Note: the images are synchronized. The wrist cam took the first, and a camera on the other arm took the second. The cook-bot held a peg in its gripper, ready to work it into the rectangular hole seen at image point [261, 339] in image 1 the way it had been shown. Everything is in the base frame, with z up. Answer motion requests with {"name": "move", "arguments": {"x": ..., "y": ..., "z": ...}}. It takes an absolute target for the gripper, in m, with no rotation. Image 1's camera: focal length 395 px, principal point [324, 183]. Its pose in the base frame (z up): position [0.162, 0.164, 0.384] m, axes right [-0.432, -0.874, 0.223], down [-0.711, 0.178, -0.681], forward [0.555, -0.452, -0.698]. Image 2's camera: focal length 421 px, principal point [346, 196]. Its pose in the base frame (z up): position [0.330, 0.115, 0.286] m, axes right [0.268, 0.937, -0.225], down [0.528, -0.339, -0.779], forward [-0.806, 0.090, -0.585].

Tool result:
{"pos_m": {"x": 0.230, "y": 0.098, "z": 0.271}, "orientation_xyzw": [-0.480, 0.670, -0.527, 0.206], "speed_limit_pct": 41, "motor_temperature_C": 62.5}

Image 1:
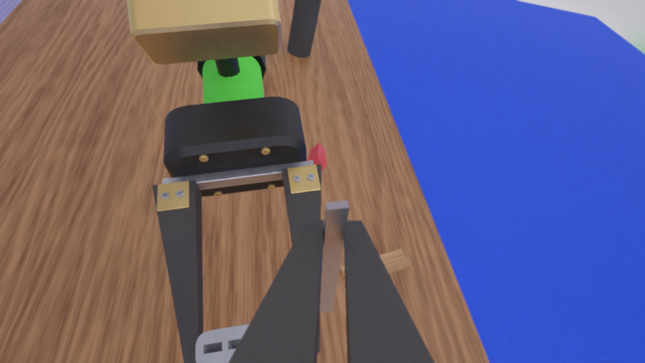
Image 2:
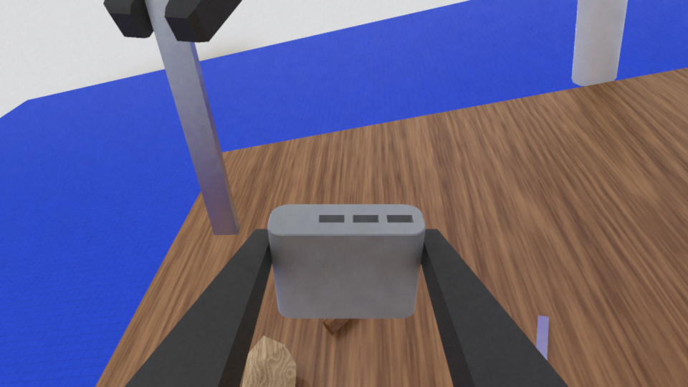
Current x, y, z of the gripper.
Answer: {"x": 0.230, "y": 0.098, "z": 0.271}
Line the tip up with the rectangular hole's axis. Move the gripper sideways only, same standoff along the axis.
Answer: {"name": "move", "arguments": {"x": 0.230, "y": 0.129, "z": 0.263}}
